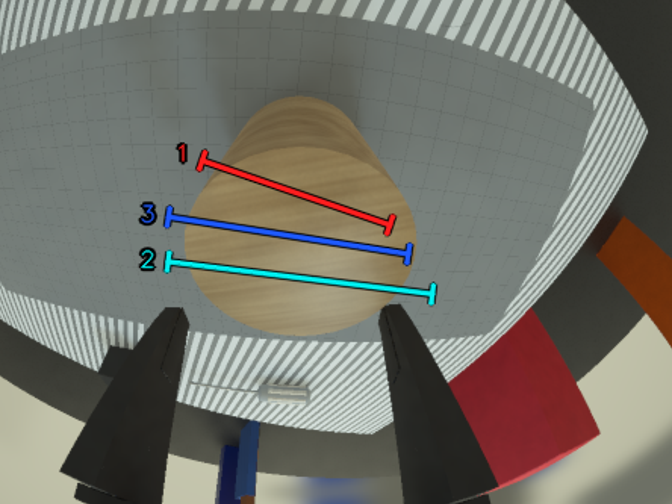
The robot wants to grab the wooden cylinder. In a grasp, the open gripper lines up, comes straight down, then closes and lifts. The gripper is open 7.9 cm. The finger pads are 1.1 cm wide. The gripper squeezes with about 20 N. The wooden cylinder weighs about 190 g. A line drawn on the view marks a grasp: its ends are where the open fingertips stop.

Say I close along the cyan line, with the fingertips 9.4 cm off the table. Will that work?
No
